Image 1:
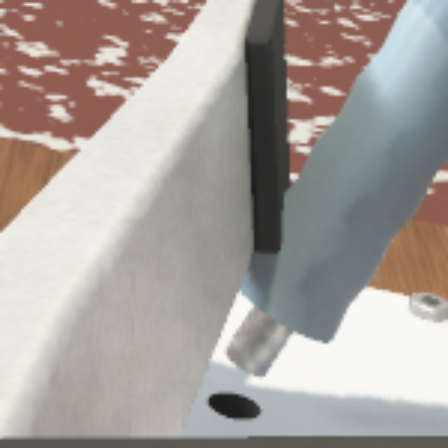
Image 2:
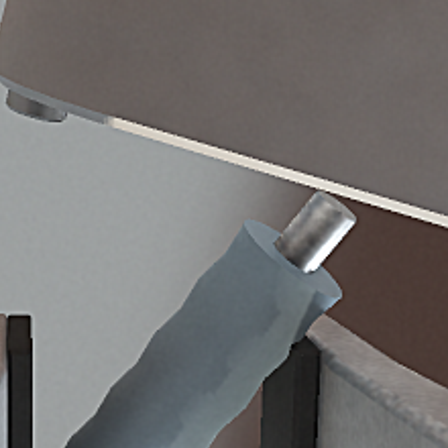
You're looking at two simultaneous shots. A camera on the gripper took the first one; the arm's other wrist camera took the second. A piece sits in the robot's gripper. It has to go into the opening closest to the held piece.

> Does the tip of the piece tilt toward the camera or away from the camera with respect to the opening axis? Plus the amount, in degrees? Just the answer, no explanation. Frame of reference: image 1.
7° toward
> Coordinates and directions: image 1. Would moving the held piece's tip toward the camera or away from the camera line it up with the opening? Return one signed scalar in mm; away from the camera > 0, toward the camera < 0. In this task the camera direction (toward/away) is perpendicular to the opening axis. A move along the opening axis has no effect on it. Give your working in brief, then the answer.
Image 1: tip at (244, 363), opening at (234, 406)
Image 2: tip at (337, 204), opening at (352, 153)
Let g be the gap along the axis, d the offset away from image 1's camera, and s the offset to the right in image 1
s ≈ 0.0 mm
In image 1 it looks 4.1 mm out along the axis: 0.9 g + 0.44 d = 4.1
In image 2 it looks 5.1 mm out along the axis: 0.99 g - 0.11 d + 0.04 s = 5.1
Solving: g = 5.0 mm, d = -1.0 mm
So: +1.0
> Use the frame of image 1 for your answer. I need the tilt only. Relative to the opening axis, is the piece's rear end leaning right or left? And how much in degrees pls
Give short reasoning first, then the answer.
Tip at (244, 363)
30 mm back along its center line: (412, 105)
If it were straight, that would be at (316, 72)
The difference has a component of 102.3 px right
At about 10.6 px/mm, that's 102.3 / 10.6 = 9.7 mm
Its rear end leans asin(9.7 / 30) = 19° that way, so its tip points left
So: 19° right
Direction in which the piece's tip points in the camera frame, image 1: [-0.54, 0.84, 0.07]
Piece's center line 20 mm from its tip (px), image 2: (210, 357)
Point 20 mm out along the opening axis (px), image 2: (285, 344)
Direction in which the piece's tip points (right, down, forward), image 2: [0.55, -0.76, -0.34]
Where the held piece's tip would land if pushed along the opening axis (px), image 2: (354, 155)
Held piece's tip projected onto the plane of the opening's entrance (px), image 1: (232, 409)
